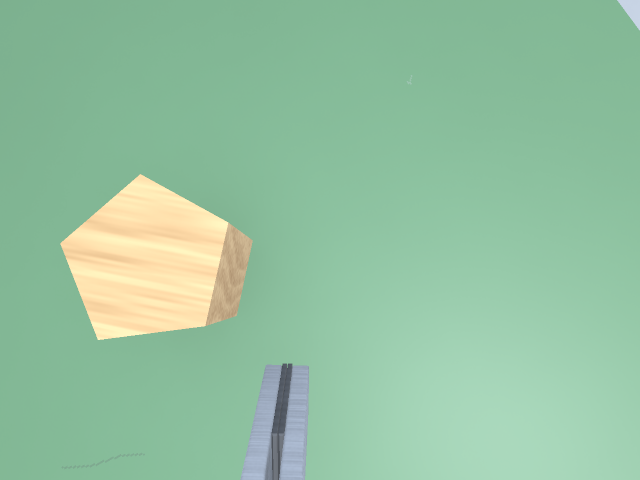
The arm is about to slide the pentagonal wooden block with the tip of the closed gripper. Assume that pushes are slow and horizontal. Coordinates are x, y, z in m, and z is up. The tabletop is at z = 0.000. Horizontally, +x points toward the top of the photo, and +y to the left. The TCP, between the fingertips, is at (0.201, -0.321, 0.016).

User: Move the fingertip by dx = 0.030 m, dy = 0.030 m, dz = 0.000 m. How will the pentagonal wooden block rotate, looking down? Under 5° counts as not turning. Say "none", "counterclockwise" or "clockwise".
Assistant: none

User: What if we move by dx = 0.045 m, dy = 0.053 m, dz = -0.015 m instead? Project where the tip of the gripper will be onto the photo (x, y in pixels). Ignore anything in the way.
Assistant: (160, 259)
